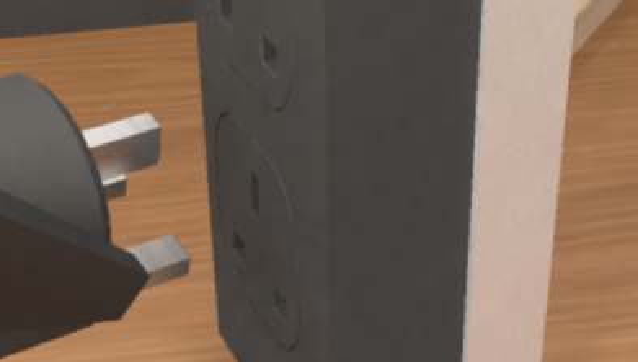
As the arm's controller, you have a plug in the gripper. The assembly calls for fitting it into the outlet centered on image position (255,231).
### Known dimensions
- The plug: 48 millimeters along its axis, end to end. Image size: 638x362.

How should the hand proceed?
Swing the plug's back end 6° toward the top of the picture and 11° further from the camera, pivoting on its tip. Turn it 16° anticlockwise, as seen from its back end. Move the plug 13.9 mm toward the bottom of the picture and 16.8 mm further from the camera. Then slide it straight in.
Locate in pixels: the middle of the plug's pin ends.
(153, 172)
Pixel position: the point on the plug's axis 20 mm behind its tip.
(46, 205)
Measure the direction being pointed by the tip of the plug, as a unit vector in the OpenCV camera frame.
[0.82, -0.35, 0.46]
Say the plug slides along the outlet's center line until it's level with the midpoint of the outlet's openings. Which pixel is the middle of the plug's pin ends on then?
(266, 149)
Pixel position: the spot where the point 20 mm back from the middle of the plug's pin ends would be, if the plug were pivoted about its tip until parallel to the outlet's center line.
(37, 195)
